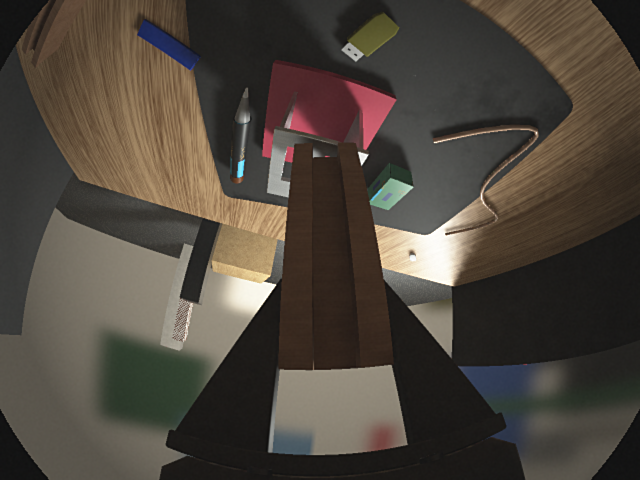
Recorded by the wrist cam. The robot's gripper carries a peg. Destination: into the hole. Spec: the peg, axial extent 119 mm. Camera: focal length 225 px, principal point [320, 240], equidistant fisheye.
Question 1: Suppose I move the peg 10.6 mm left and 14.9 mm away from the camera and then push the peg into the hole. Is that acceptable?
Not yet. Swing the peg's tail end 6° left and 9° away from the camera, pivoting on its tip. Roll it 16° clockwise, as seen from its tail end. Then make that move, and slide it straight in.

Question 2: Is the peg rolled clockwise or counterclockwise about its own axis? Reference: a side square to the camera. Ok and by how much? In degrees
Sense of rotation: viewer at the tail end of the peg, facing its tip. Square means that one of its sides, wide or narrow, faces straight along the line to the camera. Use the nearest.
3° clockwise
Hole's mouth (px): [308, 170]
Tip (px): [325, 166]
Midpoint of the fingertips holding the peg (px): [331, 281]
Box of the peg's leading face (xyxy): [295, 142, 355, 186]
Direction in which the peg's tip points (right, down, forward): [-0.02, -0.84, 0.54]
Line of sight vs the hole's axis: 49°
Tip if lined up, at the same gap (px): [307, 177]
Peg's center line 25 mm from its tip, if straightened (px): [321, 196]
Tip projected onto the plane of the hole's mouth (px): [326, 158]
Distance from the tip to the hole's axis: 18.3 mm
